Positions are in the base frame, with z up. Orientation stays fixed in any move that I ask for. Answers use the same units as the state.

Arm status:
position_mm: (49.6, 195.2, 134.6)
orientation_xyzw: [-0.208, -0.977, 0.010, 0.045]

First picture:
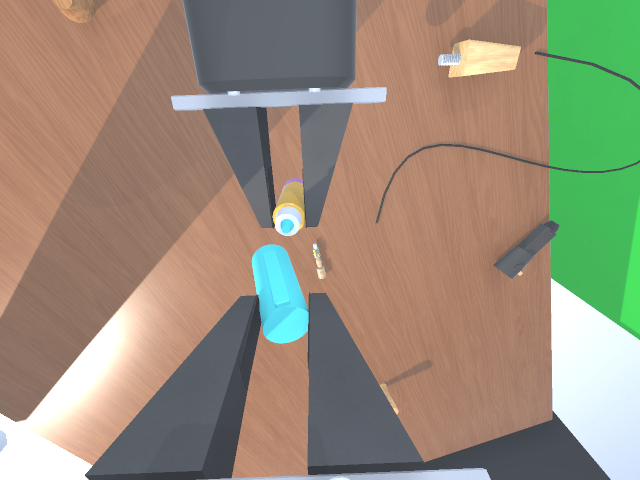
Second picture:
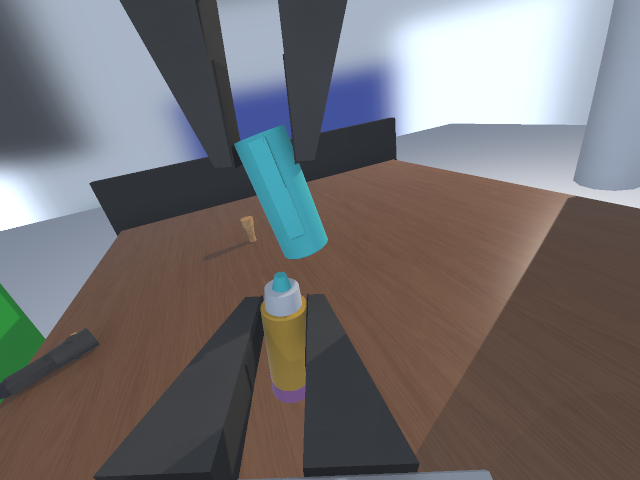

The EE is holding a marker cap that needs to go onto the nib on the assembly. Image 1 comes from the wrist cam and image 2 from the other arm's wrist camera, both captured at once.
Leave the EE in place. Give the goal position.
(49.6, 195.2, 134.6)
